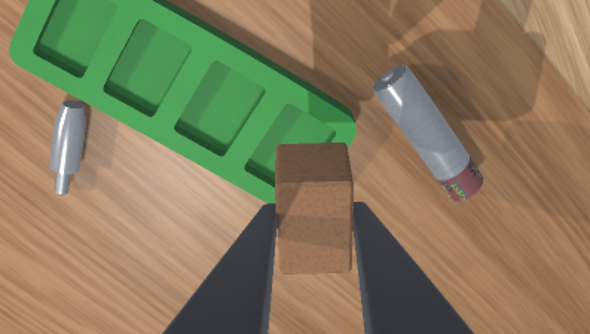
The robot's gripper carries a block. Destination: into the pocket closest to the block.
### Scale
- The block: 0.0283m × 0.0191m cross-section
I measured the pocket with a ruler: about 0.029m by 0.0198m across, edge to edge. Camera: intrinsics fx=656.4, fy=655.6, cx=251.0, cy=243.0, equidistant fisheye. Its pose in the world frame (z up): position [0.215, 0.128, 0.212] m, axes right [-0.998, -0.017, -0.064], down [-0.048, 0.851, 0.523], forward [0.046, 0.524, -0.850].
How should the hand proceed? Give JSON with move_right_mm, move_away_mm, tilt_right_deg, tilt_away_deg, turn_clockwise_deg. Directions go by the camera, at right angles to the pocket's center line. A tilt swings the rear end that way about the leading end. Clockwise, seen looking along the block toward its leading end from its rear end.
{"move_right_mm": -6.9, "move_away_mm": 6.5, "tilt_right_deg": -1, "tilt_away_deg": -5, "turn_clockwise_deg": 35}

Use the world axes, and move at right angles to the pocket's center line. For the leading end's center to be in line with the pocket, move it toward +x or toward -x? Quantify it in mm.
6.5 mm +x

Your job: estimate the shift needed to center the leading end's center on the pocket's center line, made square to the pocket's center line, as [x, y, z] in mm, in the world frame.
[6.5, 6.9, 0.0]

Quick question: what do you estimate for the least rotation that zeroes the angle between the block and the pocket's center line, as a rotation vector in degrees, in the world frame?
[5, 1, 0]

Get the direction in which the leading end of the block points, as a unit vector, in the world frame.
[0.02, -0.09, -1.00]

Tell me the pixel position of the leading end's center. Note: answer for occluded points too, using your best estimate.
(312, 186)

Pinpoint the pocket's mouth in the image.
(289, 150)

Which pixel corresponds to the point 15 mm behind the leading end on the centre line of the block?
(314, 217)

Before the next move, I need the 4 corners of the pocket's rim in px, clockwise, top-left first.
(287, 101), (338, 132), (291, 197), (242, 169)

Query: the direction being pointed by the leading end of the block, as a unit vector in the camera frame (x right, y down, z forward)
[0.04, -0.60, 0.80]

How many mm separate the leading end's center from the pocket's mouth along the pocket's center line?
40.1 mm

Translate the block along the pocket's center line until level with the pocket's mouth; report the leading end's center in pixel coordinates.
(310, 132)
